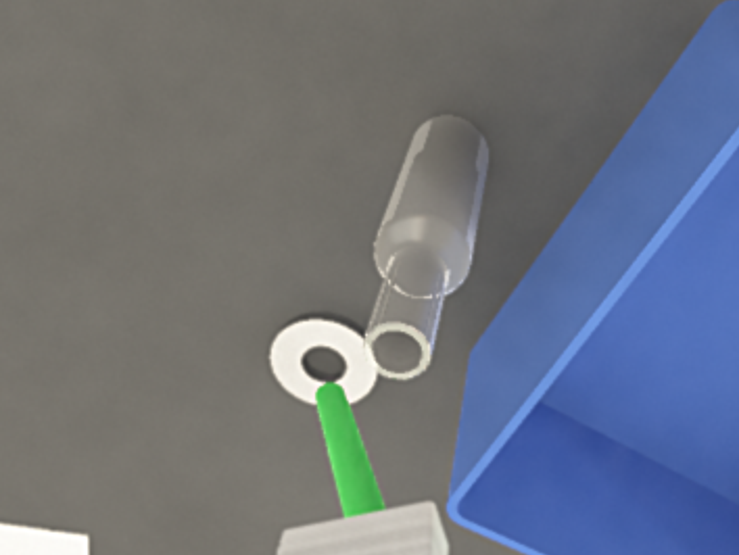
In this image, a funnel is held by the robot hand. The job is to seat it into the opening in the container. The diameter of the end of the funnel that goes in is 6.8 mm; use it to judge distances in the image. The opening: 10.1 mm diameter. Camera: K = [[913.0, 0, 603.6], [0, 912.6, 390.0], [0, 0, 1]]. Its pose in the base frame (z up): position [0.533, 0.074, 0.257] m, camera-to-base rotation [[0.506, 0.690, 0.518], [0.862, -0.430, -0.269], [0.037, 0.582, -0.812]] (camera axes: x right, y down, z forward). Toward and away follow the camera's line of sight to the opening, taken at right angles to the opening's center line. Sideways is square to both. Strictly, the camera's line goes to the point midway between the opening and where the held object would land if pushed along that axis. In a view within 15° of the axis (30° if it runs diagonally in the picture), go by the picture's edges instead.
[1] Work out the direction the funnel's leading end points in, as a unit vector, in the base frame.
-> [-0.20, -0.29, -0.94]
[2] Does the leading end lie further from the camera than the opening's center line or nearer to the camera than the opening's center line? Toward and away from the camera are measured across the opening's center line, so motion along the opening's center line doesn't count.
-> Further
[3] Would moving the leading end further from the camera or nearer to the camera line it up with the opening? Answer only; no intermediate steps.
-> Nearer
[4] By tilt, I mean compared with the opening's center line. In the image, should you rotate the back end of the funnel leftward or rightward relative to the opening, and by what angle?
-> Leftward, 19.8°
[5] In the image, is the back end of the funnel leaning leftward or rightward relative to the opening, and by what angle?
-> Rightward, 19.8°
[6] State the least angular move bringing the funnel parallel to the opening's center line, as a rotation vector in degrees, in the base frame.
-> [17, -12, 0]
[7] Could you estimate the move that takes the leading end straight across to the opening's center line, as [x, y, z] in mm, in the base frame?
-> [4.2, 10.2, 0.0]
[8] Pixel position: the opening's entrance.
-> (396,352)
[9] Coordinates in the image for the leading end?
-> (329,394)
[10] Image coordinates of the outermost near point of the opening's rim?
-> (403,331)
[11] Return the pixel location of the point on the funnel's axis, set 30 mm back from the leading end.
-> (360,498)
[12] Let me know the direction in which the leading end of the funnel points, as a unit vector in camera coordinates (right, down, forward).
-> [-0.39, -0.56, 0.73]
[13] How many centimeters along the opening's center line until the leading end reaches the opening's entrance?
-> 1.2 cm
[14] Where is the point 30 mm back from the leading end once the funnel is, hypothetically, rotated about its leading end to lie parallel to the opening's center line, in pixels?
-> (291,504)
